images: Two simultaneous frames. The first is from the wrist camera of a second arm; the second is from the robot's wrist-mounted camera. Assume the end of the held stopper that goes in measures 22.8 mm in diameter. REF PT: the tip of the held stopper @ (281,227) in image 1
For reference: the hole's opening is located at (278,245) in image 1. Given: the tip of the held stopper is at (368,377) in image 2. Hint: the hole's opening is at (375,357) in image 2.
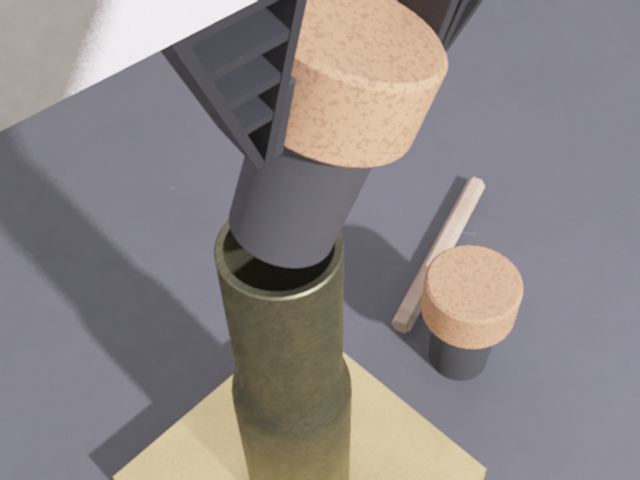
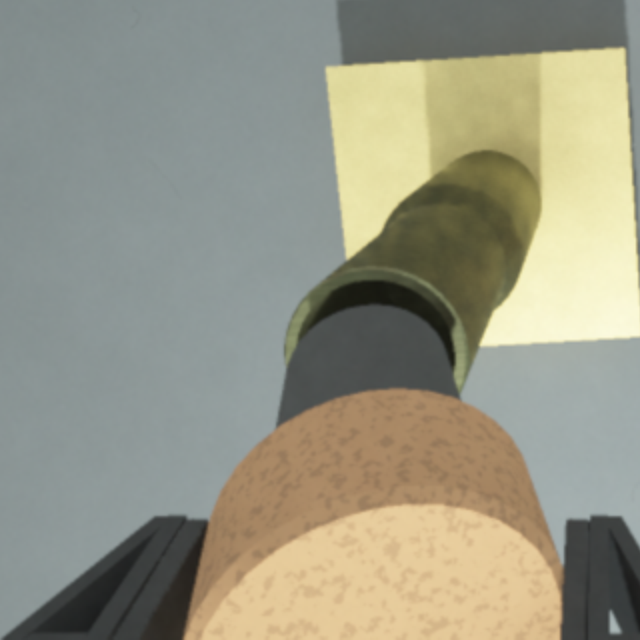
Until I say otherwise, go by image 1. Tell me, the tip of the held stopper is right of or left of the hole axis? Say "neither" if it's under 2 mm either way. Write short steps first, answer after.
Tip at (281,227), hole at (278,245)
Gap along the axis ≈ 5.8 mm
Pushed straight in, it lands at (283,245)
Its miss has a component of 4.5 px right
Scale that way ≈ 4.89 px/mm
Offset = 4.5 / 4.89 = 0.9 mm
Answer: neither

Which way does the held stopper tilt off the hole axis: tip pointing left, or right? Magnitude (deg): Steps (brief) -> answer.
Tip at (281,227)
30 mm back along its center line: (327,107)
If it were straight, that would be at (272,112)
The difference has a component of 56.1 px right
At about 5.82 px/mm, that's 56.1 / 5.82 = 9.6 mm
Its rear end leans asin(9.6 / 30) = 19° that way, so its tip points left
Answer: left, 19°

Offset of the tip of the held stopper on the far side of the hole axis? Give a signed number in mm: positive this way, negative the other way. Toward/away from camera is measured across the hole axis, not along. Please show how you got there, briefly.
Image 1: tip at (281,227), hole at (278,245)
Image 2: tip at (368,377), hole at (375,357)
Let g be the gap along the axis, d the offset away from image 1's camera, and s the offset to the right in image 1
s ≈ 0.9 mm
In image 1 it looks 3.6 mm out along the axis: 0.63 g + 0.77 d = 3.6
In image 2 it looks 2.7 mm out along the axis: 0.45 g - 0.9 d = 2.7
Solving: g = 5.8 mm, d = -0.1 mm
Answer: -0.1

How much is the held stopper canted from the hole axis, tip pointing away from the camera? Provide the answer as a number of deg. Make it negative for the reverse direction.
-4
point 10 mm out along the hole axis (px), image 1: (275,213)
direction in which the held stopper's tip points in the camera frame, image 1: [-0.30, 0.69, 0.66]
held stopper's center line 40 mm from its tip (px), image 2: (384,603)
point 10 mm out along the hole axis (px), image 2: (354,386)
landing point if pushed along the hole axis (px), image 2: (380,361)
